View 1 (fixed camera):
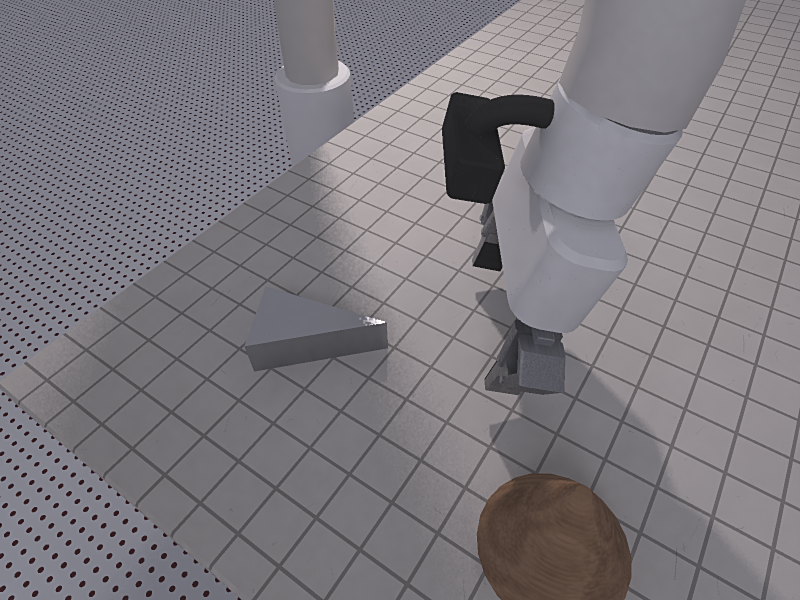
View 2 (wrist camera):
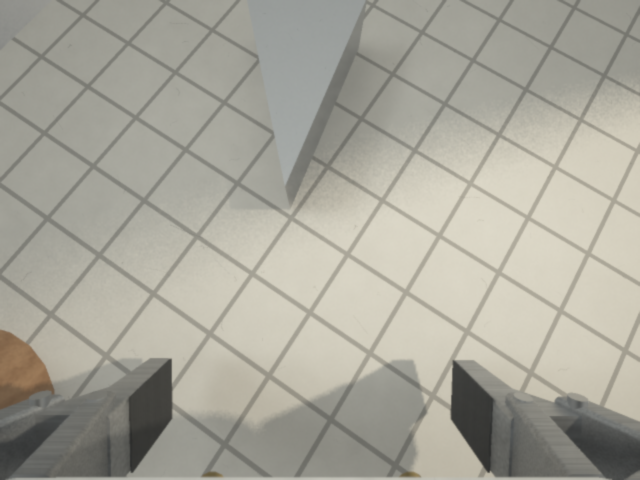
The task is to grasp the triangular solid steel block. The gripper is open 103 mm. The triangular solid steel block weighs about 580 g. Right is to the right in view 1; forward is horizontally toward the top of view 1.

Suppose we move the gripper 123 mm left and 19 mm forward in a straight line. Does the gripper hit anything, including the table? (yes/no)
no
